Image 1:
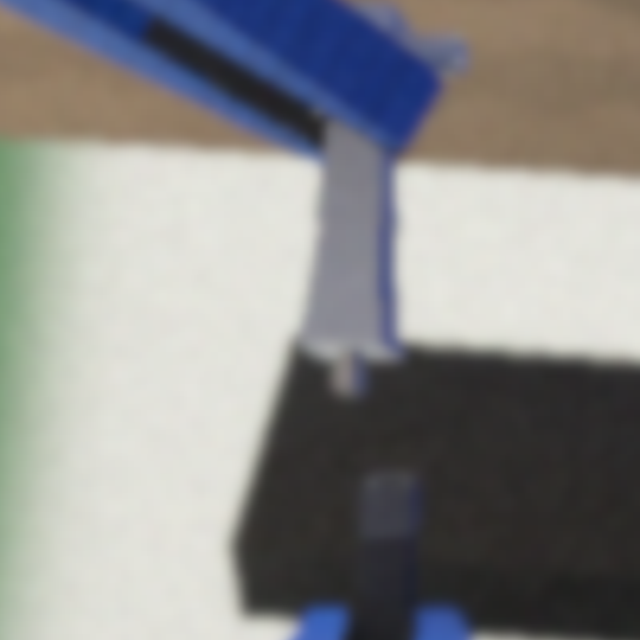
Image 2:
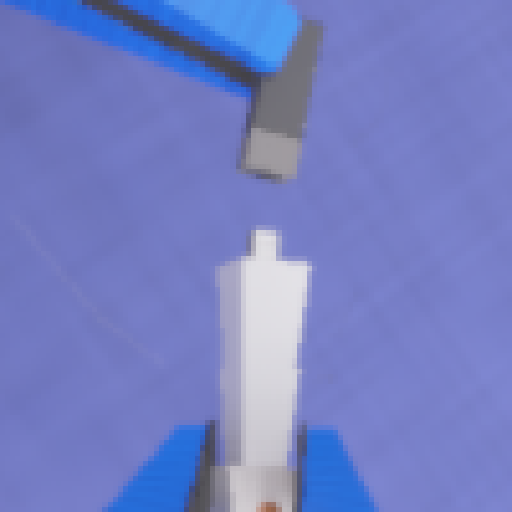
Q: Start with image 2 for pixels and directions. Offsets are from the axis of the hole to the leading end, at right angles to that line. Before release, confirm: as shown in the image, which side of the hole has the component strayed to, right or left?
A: Right

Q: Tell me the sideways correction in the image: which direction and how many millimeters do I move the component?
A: Left, 1.5 mm

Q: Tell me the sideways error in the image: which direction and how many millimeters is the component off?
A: Right, 1.5 mm

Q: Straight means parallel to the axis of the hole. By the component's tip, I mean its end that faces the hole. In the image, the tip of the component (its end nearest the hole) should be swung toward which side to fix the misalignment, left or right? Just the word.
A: right

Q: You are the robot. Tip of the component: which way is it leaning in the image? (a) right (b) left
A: b

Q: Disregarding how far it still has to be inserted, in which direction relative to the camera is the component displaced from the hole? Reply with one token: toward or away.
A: toward

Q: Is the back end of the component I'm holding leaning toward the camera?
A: No.

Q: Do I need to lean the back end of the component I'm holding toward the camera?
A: Yes.
